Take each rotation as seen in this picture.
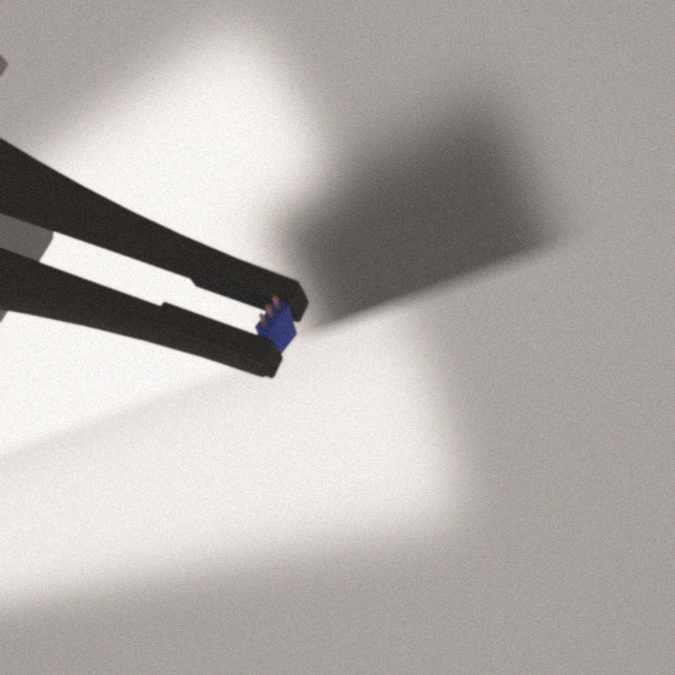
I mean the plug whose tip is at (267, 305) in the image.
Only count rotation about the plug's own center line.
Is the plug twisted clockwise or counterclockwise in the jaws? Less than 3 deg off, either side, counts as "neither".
clockwise
